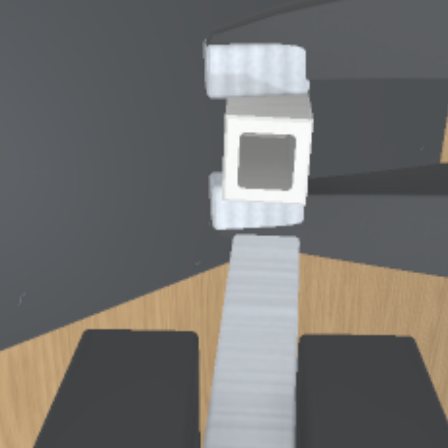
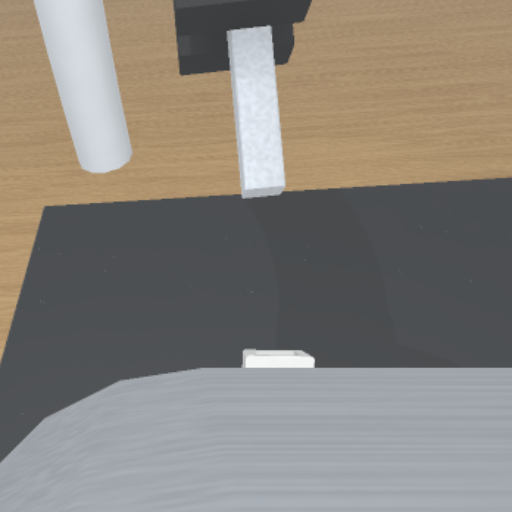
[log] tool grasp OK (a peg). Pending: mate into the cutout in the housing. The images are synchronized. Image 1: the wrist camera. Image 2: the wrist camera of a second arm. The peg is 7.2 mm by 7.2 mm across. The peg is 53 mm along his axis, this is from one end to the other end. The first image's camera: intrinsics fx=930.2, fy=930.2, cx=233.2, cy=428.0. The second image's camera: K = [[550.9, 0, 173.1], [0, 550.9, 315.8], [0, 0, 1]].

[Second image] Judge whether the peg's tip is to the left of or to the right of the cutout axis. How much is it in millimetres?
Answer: Left, 3 mm

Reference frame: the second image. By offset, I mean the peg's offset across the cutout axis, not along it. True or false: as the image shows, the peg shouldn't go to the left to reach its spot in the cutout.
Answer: True
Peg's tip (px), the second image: [263, 192]
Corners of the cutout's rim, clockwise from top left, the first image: [239, 132], [296, 135], [292, 190], [237, 187]
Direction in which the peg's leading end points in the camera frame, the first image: [0.07, -0.62, 0.78]
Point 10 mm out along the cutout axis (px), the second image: [277, 298]
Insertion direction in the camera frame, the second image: [-0.01, 1.00, 0.04]
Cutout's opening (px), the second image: [276, 352]
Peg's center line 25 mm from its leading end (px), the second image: [250, 55]
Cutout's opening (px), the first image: [266, 161]
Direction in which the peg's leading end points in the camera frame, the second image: [0.09, 1.00, -0.01]
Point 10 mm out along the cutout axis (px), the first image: [266, 185]
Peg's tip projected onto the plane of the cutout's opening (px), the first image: [264, 182]
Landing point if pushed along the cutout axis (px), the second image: [260, 352]

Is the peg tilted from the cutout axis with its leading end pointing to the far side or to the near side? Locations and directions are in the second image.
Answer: Near side

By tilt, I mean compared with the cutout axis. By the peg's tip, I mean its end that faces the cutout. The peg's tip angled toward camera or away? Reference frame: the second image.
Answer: toward
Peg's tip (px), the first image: [265, 265]

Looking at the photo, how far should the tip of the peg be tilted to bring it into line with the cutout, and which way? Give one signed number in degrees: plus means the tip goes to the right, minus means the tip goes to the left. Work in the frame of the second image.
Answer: -5.9°

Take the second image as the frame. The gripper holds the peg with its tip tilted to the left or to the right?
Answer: The tip is tilted to the right.
